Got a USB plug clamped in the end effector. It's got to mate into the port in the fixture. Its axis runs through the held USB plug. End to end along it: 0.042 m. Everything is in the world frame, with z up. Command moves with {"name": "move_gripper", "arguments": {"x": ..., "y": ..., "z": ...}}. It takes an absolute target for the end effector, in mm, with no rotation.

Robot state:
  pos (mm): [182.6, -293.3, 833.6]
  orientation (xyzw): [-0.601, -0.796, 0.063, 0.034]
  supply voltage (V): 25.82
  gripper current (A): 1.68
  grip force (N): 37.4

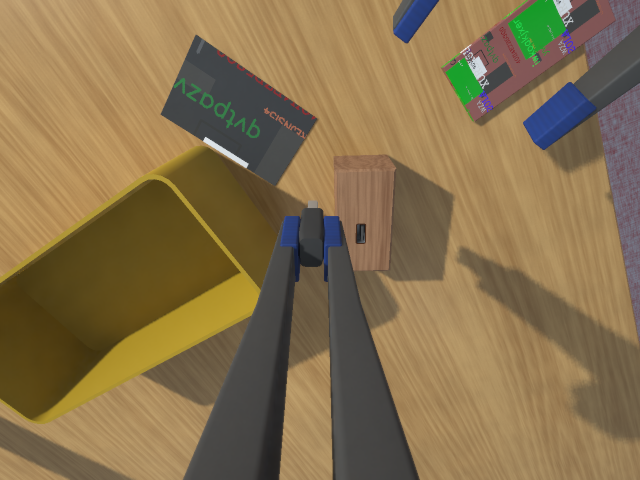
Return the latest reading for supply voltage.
25.82 V

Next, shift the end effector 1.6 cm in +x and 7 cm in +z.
{"name": "move_gripper", "arguments": {"x": 198.6, "y": -293.3, "z": 903.6}}
